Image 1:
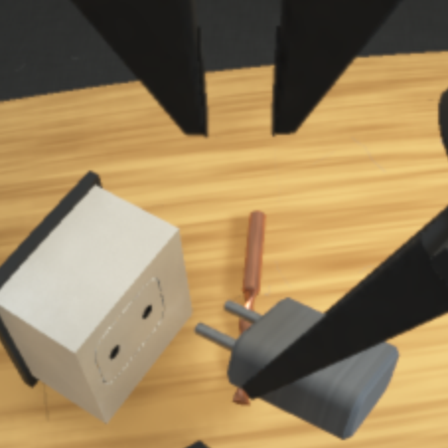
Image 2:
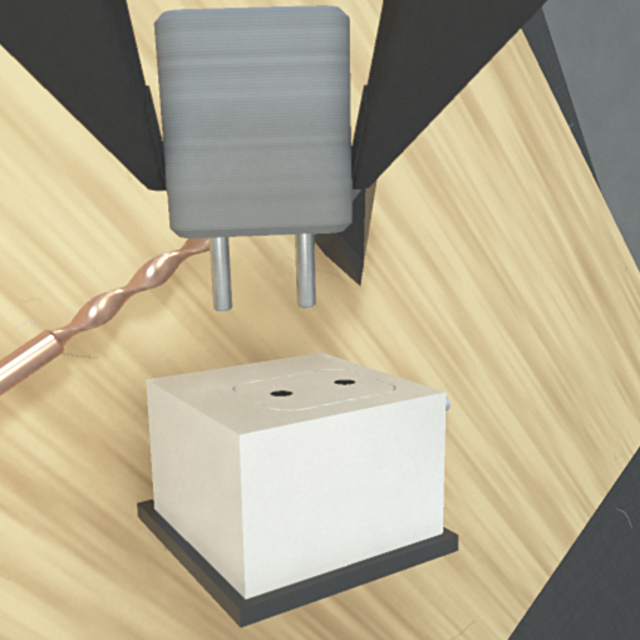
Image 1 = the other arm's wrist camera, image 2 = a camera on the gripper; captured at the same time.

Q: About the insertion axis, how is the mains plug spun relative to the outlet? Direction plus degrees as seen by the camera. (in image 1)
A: CW 28°
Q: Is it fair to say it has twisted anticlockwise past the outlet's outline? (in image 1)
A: No
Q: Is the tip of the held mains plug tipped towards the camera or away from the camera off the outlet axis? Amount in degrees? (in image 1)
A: Away, 1 deg
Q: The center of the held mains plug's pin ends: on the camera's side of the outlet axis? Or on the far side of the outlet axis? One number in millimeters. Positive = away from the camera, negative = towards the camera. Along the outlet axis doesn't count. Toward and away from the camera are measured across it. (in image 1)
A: 0
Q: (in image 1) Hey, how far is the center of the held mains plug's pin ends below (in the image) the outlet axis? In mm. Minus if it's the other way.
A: -18
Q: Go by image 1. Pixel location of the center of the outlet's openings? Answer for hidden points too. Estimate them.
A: (131, 331)
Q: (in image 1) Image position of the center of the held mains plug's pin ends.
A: (212, 315)
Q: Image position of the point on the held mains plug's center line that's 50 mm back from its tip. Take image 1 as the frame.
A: (343, 379)
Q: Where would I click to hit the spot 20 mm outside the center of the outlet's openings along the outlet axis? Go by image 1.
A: (177, 359)
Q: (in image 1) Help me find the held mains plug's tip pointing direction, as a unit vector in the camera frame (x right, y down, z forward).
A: [-0.87, -0.40, 0.29]
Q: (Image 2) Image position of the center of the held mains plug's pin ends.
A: (265, 308)
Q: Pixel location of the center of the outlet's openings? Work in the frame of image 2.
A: (313, 387)
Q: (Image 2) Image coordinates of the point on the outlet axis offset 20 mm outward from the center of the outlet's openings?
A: (312, 309)
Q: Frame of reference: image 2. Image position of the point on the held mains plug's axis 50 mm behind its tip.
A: (254, 74)
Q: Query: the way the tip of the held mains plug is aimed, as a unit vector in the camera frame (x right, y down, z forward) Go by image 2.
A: [0.03, 0.96, 0.27]
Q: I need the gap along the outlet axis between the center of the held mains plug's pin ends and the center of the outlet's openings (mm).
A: 23 mm
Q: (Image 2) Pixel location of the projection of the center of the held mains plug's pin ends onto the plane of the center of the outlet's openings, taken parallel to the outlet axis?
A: (267, 405)
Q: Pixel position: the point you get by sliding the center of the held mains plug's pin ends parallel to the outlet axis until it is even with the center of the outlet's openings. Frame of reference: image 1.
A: (157, 285)
